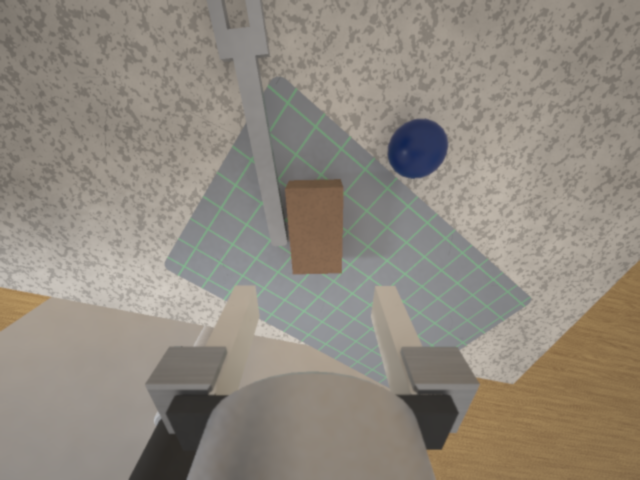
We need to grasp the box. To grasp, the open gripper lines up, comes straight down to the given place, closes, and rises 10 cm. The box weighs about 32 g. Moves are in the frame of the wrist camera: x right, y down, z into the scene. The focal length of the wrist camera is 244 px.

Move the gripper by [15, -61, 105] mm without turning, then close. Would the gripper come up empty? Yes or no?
Yes

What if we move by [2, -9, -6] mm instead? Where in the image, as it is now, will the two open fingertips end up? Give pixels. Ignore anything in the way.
[259, 286] and [379, 286]

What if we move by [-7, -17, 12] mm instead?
[250, 267] and [356, 267]

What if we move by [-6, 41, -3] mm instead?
[243, 383] and [361, 383]

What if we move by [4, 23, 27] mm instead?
[275, 326] and [370, 326]

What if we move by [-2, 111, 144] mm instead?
[288, 367] and [342, 367]

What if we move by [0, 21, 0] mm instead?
[257, 340] and [372, 341]

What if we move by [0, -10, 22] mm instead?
[266, 276] and [365, 277]

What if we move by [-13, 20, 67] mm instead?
[263, 305] and [338, 305]
